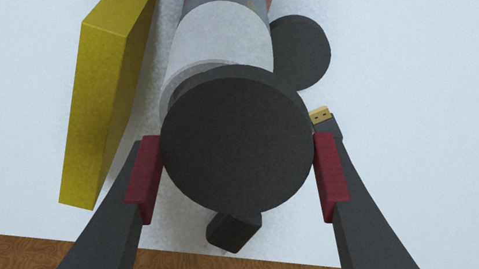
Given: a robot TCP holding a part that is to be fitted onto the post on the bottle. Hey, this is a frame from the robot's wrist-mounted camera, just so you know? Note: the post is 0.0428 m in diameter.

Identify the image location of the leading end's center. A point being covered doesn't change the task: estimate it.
(239, 133)

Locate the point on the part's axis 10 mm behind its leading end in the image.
(236, 147)

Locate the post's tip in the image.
(216, 115)

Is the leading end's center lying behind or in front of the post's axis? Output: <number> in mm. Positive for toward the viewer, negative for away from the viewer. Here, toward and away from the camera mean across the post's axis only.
1

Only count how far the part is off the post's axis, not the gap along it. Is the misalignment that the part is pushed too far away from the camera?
No

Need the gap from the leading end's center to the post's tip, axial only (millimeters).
12

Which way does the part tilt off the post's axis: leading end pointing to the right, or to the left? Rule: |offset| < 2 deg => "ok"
right

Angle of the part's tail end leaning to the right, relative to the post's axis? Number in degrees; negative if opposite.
-5

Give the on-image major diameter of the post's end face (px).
115

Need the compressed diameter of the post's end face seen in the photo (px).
98

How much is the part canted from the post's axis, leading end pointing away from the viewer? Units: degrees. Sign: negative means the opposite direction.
8

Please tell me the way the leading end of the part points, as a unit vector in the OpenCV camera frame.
[0.10, -0.47, 0.88]

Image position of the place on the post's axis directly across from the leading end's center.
(214, 134)

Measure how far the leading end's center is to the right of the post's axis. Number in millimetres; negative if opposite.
8

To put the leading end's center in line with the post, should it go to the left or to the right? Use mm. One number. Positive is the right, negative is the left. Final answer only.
-8

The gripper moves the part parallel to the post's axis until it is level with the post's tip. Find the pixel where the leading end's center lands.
(239, 114)
